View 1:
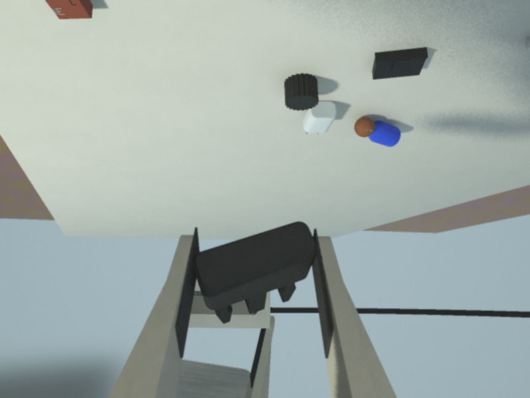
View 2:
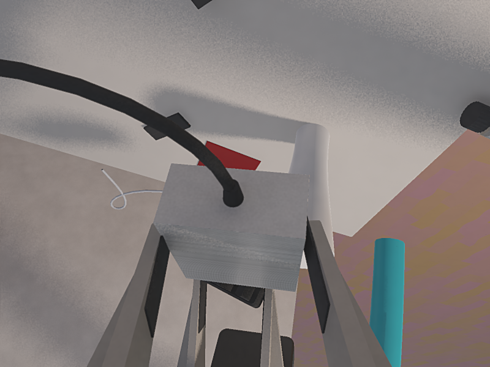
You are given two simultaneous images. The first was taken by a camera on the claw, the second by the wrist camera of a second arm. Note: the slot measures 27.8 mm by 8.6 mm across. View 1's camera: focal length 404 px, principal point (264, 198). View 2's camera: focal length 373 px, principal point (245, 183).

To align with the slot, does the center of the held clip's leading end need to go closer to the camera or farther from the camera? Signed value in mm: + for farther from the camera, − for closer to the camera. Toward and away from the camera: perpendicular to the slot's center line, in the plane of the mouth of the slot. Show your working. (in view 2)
Tip at (218, 274), slot at (243, 259)
Gap along the axis ≈ 17.4 mm
Pushed straight in, it lands at (212, 257)
Its miss has a component of 10.6 px farther from the camera
Scale that way ≈ 2.68 px/mm
Offset = 10.6 / 2.68 = 4.0 mm
=> -4.0

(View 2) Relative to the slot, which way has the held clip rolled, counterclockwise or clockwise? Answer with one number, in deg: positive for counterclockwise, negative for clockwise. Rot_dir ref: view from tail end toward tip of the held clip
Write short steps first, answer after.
Across its tip, its midline runs from (213, 282) to (222, 265)
Matched to the slot, that would run from (216, 283) to (219, 264)
So it's rolled about 20° counterclockwise
=> 20

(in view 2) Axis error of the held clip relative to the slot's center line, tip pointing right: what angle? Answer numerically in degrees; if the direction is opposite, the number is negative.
-7

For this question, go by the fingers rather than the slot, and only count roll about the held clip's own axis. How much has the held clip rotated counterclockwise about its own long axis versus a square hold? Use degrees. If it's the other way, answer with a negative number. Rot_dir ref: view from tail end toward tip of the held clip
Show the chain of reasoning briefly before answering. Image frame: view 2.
Across its tip, its midline runs from (213, 282) to (222, 265)
Square in the fingers, that would run from (216, 283) to (219, 264)
So it's rolled about 20° counterclockwise
=> 20

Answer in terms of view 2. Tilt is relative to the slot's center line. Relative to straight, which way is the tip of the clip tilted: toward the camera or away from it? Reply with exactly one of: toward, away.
toward

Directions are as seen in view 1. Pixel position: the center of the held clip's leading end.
(253, 301)

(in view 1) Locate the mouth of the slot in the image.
(221, 302)

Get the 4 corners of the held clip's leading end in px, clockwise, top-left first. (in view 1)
(216, 303), (282, 280), (289, 300), (222, 324)

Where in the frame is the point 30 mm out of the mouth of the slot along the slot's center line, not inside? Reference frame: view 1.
(220, 296)

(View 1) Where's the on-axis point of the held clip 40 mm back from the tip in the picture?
(255, 259)

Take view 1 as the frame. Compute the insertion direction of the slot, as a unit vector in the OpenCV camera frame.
[-0.09, 0.30, 0.95]

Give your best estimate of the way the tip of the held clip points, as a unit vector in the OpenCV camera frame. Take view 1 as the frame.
[-0.04, 0.49, 0.87]

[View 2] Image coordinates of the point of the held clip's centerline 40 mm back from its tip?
(234, 285)

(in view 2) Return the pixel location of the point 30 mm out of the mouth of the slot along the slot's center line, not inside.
(248, 285)

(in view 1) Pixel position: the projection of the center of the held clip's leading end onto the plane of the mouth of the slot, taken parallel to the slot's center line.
(250, 304)
